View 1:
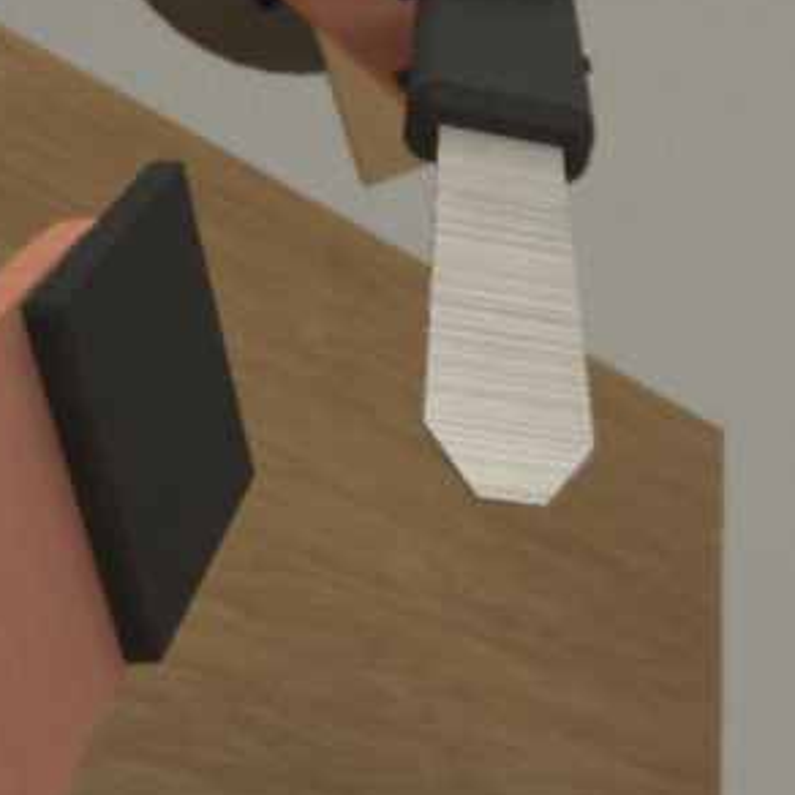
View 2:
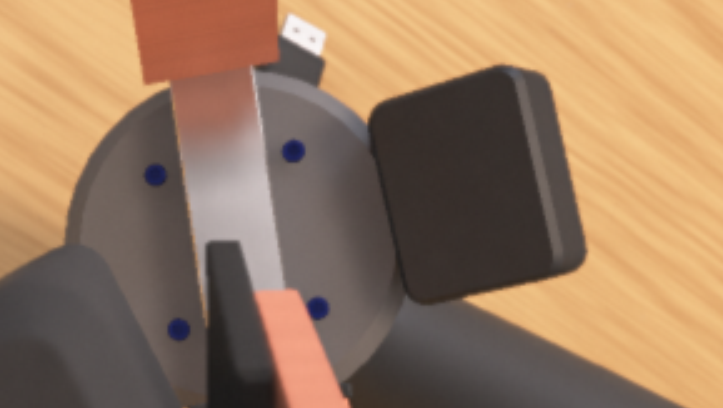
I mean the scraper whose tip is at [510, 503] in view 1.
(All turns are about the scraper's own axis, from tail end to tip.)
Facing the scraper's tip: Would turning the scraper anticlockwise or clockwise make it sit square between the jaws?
anticlockwise
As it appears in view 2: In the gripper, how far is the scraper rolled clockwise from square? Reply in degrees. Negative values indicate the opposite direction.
-25
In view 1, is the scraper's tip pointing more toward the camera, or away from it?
toward
